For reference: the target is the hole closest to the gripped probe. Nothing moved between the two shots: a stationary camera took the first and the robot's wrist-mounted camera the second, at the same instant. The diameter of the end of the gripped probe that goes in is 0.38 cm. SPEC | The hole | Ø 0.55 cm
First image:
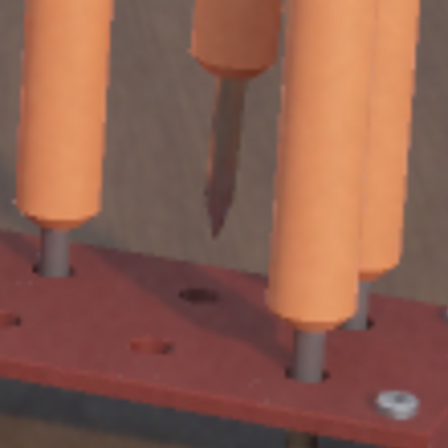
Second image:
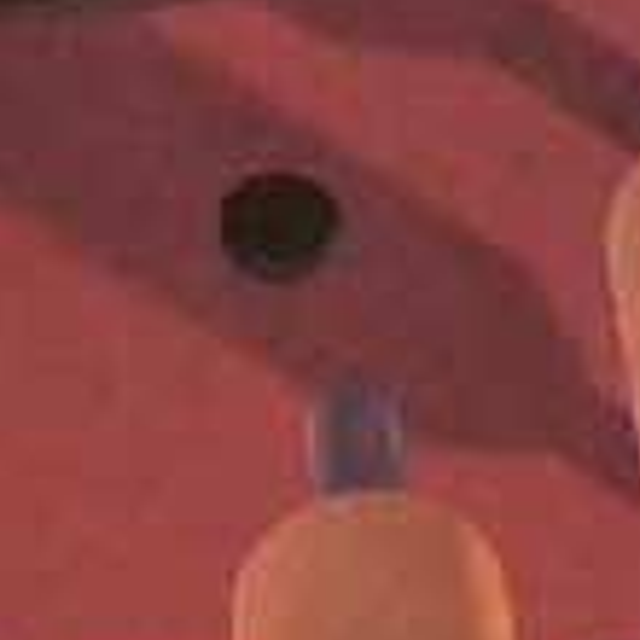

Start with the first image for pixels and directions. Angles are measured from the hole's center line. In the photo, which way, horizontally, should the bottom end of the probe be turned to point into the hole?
Right
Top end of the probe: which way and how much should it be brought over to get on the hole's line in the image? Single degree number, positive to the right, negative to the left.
-2°
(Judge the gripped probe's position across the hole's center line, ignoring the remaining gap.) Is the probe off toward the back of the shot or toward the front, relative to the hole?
Toward the front
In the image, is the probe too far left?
No
